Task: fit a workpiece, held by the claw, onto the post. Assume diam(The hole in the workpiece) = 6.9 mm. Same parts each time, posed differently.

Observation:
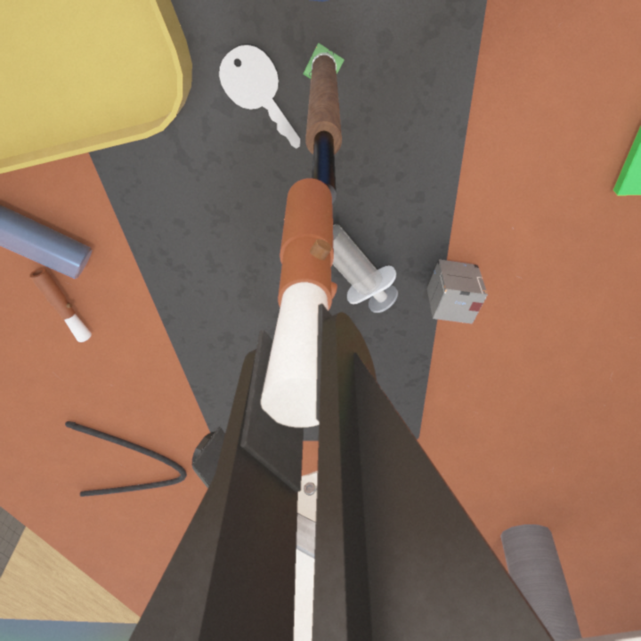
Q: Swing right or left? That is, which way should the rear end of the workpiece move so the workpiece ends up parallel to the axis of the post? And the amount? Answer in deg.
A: 0°
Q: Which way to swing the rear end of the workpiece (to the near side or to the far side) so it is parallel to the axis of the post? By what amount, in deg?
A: 0°
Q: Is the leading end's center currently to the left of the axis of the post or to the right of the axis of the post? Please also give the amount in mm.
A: left, 3.5 mm
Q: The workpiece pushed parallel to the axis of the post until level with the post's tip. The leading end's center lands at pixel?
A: (309, 197)
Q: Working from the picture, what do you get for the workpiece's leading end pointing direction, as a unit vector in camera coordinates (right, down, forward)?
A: [0.00, -0.66, 0.75]

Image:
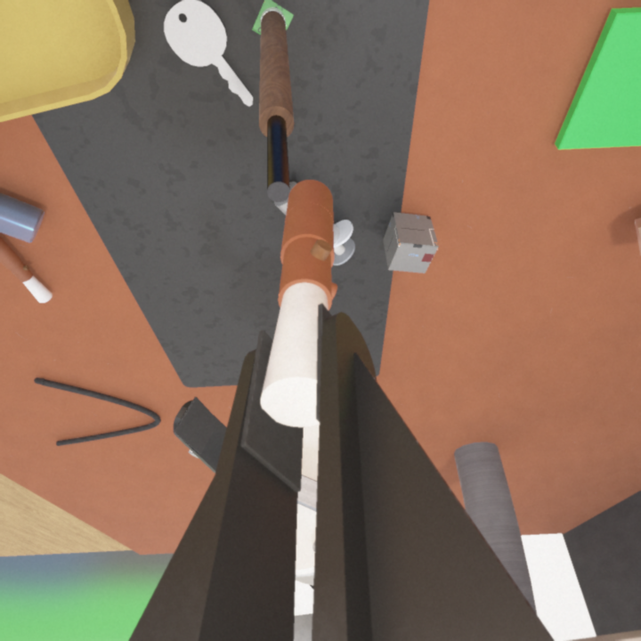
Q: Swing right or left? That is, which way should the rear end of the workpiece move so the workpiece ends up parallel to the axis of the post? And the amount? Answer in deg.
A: right, 5°
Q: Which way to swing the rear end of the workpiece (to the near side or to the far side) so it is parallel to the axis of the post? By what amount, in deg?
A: far side, 9°
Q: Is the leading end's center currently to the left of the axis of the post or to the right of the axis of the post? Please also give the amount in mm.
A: right, 8.1 mm
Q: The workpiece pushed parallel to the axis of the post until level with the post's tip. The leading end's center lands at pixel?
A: (307, 176)
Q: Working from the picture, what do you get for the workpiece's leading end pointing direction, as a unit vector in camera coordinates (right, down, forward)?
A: [0.01, -0.65, 0.76]

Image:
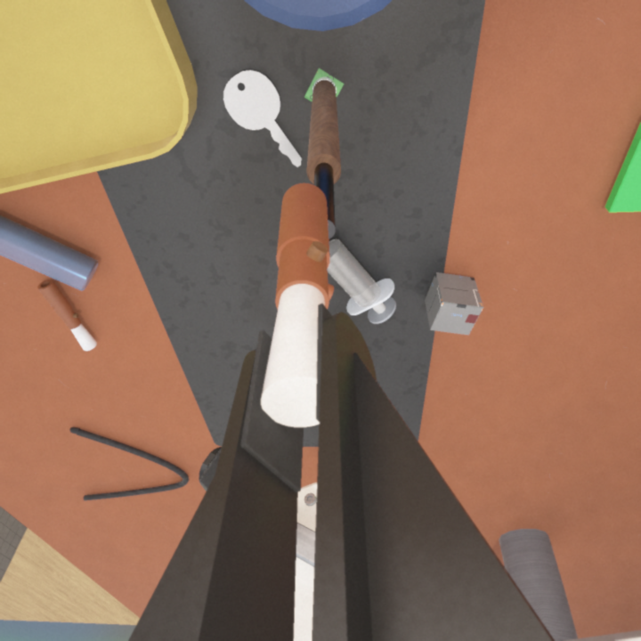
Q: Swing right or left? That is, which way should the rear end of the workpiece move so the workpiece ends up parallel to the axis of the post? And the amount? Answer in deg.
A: left, 1°
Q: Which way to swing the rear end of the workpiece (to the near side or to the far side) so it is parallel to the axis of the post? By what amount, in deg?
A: far side, 1°
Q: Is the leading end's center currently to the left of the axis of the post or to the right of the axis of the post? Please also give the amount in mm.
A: left, 5.2 mm
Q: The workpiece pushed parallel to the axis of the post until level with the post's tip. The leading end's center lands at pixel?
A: (304, 198)
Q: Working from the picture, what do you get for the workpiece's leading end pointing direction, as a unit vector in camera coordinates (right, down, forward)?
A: [-0.02, -0.64, 0.77]

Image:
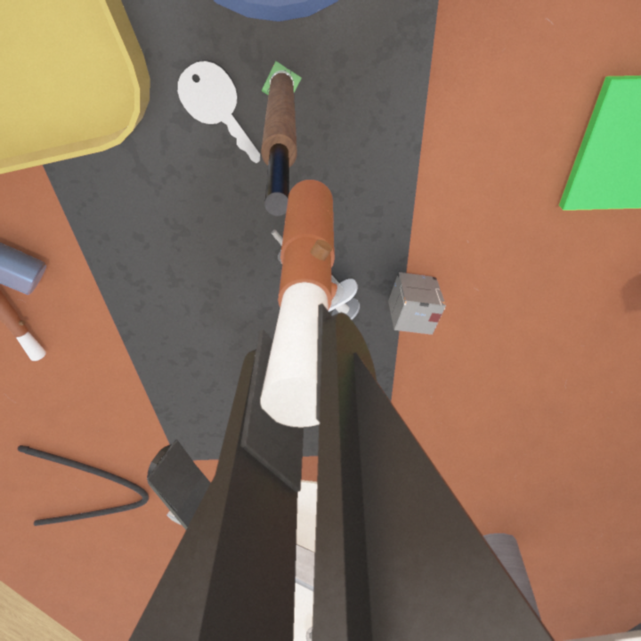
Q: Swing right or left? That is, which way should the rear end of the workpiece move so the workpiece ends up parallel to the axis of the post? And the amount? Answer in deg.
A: right, 4°
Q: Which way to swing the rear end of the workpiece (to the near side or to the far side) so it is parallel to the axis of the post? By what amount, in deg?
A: near side, 2°
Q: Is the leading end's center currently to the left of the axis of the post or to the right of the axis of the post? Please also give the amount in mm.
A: right, 8.5 mm
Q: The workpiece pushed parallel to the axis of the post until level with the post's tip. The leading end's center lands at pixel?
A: (310, 197)
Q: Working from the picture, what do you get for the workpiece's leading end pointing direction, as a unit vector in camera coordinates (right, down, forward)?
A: [0.01, -0.65, 0.76]

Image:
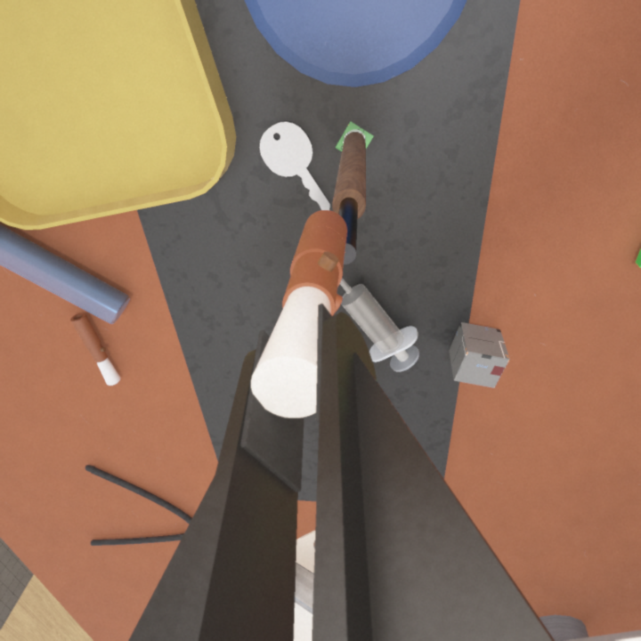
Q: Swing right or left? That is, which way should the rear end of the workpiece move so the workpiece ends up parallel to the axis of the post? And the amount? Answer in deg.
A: right, 1°
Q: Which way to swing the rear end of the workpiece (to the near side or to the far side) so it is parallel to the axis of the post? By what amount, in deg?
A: far side, 2°
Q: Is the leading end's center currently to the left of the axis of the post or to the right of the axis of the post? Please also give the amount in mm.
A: left, 5.8 mm
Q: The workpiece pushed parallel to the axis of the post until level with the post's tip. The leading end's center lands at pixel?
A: (326, 227)
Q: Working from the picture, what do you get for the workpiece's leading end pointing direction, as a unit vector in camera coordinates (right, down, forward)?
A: [0.09, -0.51, 0.85]

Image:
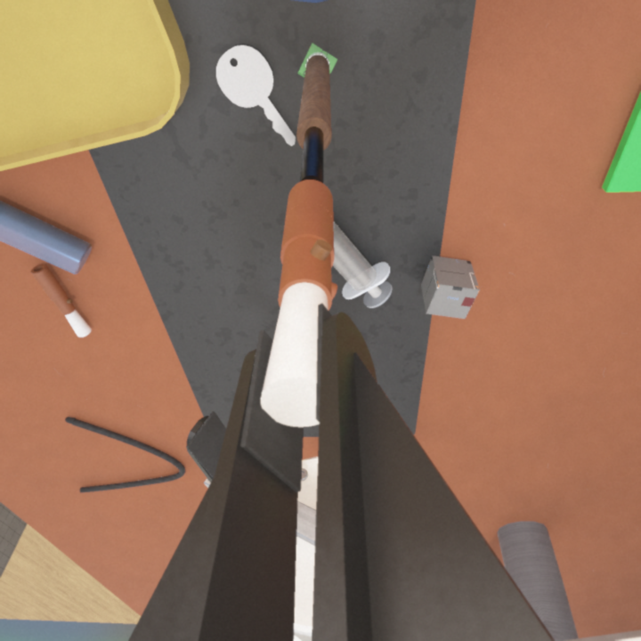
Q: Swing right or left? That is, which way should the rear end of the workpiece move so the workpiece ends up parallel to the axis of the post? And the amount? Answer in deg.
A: 0°
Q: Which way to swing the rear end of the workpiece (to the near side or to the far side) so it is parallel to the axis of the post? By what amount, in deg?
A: 0°
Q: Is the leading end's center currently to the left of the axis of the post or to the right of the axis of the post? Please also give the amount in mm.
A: 0.0 mm
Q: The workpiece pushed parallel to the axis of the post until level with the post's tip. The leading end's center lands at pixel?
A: (311, 186)
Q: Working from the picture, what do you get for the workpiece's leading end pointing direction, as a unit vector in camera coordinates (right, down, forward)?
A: [0.01, -0.65, 0.76]

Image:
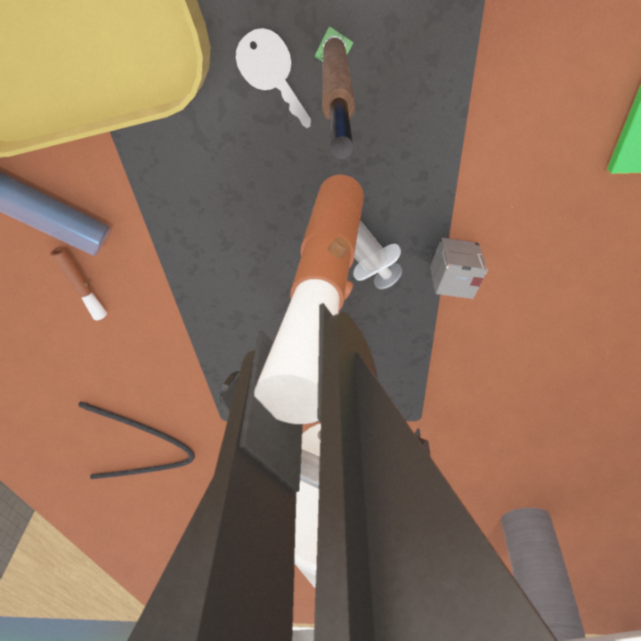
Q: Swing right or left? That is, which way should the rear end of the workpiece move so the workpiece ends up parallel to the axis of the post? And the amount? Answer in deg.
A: right, 8°
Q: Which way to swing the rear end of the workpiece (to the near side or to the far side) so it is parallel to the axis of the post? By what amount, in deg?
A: 0°
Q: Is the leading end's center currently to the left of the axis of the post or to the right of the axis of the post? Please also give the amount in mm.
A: left, 1.1 mm
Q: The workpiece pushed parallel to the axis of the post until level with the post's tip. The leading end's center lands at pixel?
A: (338, 159)
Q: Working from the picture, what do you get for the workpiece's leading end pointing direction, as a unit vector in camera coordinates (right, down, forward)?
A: [0.14, -0.66, 0.74]

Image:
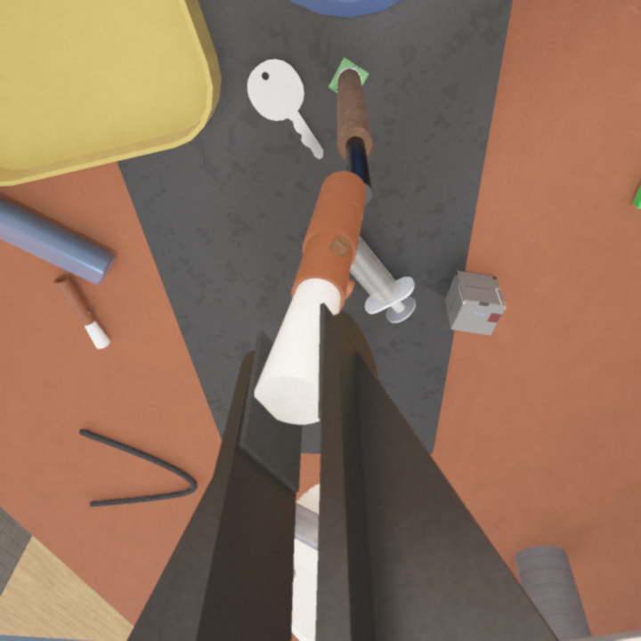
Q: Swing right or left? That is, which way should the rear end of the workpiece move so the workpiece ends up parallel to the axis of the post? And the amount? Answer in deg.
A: right, 8°
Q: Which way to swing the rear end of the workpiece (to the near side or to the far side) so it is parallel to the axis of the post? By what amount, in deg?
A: near side, 3°
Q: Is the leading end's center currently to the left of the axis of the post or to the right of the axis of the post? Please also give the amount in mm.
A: left, 4.0 mm
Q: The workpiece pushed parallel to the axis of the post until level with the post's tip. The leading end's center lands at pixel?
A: (343, 184)
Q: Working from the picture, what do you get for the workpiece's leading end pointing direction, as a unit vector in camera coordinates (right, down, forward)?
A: [0.15, -0.67, 0.73]
